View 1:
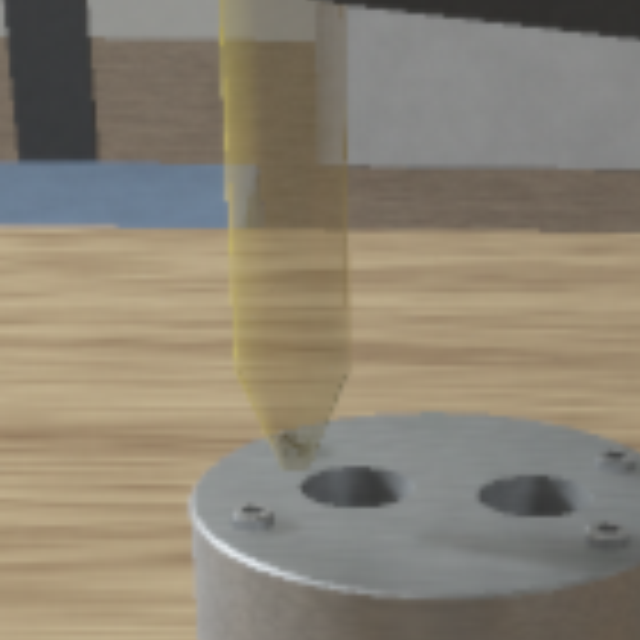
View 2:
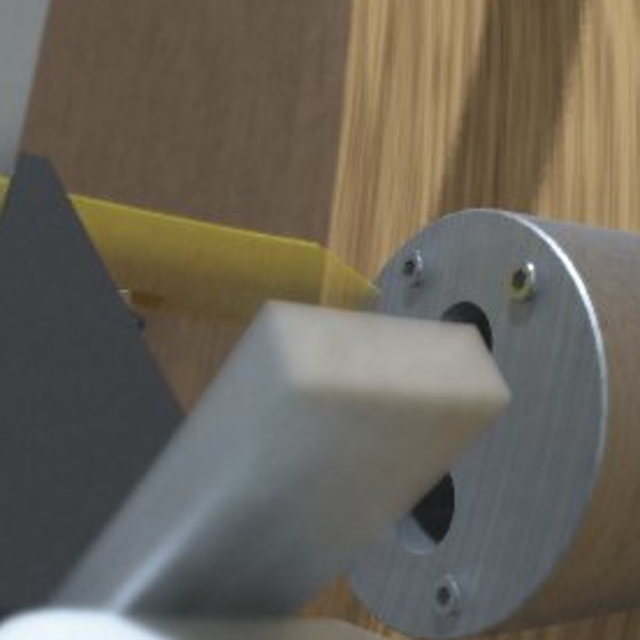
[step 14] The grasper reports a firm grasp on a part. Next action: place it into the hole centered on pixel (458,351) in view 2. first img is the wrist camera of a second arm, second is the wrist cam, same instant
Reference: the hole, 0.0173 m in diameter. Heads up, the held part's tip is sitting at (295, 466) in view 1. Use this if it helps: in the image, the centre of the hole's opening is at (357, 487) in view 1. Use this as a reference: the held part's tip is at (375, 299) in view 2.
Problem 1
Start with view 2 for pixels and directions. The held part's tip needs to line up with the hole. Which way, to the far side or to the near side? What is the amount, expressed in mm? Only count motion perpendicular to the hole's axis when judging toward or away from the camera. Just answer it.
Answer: 15 mm to the near side
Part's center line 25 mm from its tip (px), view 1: (290, 293)
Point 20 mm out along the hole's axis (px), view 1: (355, 358)
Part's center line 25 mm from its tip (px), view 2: (250, 281)
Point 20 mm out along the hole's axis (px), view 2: (360, 342)
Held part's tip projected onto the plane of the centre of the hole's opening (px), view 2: (413, 304)
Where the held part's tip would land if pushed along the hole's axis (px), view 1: (297, 523)
